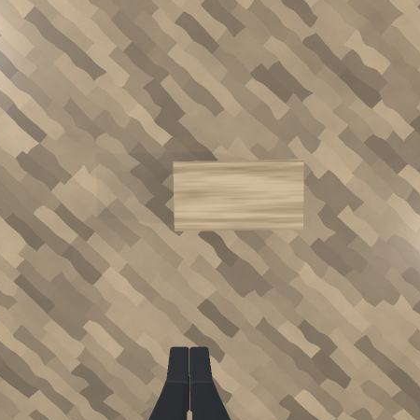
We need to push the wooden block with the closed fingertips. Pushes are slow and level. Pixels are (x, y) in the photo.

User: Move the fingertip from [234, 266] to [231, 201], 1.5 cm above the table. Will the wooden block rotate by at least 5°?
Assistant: No.
